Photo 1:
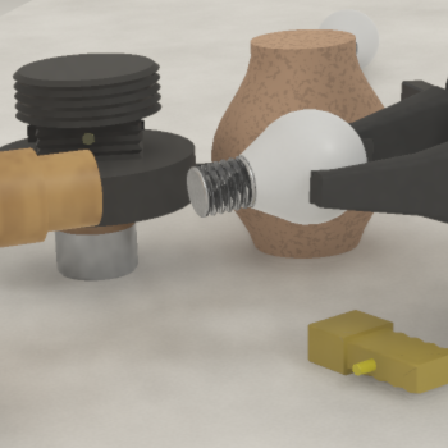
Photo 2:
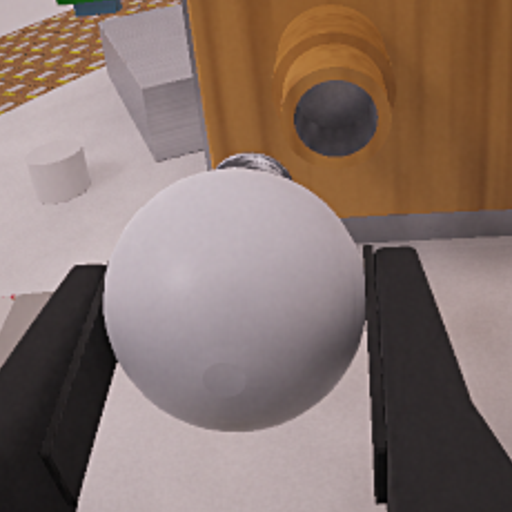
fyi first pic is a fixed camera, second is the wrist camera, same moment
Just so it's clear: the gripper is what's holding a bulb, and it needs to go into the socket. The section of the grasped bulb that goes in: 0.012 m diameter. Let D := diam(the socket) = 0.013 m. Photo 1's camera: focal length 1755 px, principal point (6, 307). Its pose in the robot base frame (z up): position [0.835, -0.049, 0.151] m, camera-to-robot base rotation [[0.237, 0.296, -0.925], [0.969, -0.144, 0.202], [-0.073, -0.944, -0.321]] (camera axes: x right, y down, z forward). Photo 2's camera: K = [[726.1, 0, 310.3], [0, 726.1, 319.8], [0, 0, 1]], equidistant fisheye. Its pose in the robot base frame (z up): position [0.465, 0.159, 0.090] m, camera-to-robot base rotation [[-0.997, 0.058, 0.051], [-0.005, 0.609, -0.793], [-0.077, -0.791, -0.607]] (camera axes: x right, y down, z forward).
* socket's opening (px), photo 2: (335, 119)

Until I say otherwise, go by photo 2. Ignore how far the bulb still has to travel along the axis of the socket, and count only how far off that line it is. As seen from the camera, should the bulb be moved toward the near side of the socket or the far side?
near
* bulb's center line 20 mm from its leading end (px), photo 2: (240, 265)
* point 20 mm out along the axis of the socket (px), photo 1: (175, 176)
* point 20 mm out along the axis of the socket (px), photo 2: (339, 175)

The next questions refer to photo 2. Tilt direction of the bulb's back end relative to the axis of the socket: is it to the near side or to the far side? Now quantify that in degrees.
near side, 5°

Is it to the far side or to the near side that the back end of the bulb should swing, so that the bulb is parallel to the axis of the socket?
far side
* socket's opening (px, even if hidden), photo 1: (91, 187)
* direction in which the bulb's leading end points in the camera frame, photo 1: [-0.95, 0.23, -0.20]
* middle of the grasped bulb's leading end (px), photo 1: (196, 192)
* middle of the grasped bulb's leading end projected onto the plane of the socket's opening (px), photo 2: (261, 131)
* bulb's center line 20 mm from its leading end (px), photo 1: (279, 173)
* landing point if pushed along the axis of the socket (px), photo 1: (106, 205)
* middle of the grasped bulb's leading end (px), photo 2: (251, 192)

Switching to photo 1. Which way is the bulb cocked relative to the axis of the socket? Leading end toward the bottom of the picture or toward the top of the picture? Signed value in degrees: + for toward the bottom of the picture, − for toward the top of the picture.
5

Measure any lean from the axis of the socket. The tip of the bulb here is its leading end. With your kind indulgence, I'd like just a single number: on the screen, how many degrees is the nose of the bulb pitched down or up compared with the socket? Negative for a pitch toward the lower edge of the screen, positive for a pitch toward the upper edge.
-5°
